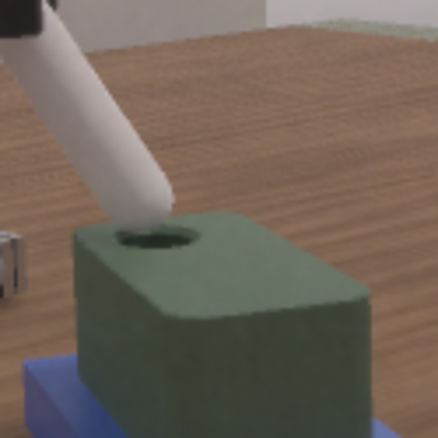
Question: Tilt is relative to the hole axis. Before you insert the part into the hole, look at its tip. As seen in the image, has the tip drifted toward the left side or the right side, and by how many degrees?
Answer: The right side, 32 degrees
